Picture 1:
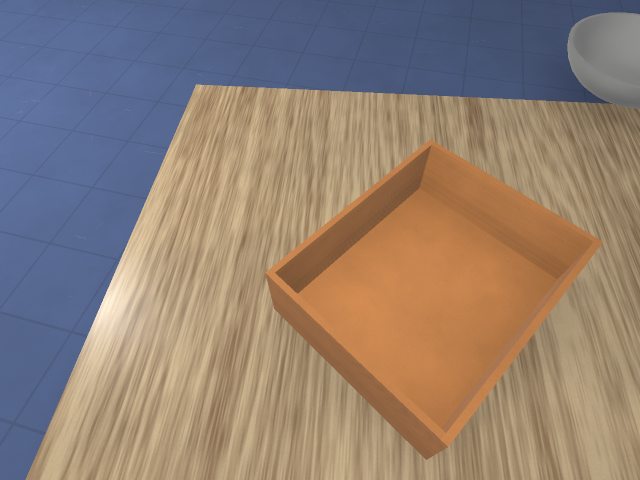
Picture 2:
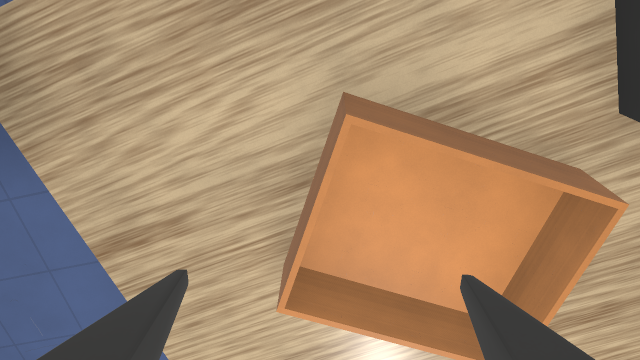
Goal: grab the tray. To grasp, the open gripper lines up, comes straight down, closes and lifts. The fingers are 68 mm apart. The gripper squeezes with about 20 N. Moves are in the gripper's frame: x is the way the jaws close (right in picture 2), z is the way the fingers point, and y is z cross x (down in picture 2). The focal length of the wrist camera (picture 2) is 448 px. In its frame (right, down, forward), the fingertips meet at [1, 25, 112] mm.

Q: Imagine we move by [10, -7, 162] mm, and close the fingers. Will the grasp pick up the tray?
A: No.

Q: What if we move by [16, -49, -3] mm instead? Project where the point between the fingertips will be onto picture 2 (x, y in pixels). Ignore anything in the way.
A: [406, 85]

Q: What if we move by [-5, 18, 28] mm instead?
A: [308, 272]

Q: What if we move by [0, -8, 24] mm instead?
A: [325, 208]

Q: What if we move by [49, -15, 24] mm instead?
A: [498, 185]

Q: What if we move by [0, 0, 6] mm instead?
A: [324, 265]

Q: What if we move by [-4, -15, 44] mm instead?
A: [314, 157]

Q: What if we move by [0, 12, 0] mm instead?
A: [323, 318]
